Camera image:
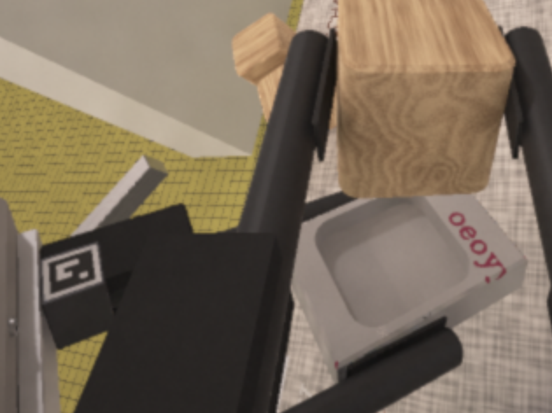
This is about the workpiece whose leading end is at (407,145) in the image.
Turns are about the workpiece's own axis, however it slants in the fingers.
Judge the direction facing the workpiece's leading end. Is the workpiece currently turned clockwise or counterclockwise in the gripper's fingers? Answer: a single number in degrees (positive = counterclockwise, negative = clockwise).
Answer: -8

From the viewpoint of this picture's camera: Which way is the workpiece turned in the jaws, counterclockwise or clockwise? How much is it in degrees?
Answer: Counterclockwise, 8 degrees
